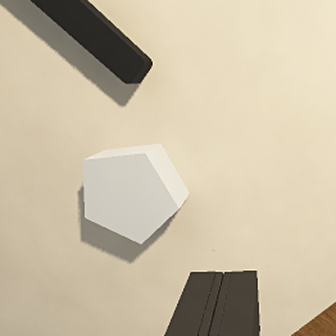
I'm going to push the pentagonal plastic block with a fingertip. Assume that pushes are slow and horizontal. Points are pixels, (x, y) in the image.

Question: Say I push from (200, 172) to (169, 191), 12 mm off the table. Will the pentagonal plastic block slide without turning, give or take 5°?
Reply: No.

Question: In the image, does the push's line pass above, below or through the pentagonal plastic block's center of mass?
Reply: Below it

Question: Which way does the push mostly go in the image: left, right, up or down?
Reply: left
